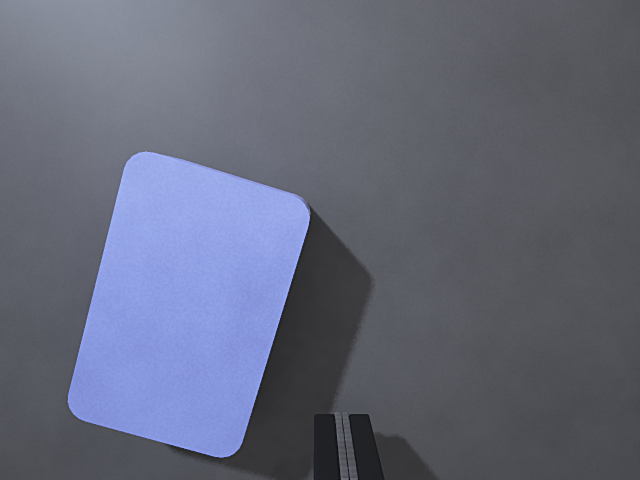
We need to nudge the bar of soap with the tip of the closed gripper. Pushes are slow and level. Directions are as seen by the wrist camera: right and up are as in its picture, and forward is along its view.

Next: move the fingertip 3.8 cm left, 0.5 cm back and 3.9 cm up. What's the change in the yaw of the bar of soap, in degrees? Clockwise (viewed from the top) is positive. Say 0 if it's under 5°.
0

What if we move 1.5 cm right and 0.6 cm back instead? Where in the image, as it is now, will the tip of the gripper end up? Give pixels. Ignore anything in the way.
(387, 447)

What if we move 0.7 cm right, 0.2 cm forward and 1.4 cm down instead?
(359, 474)
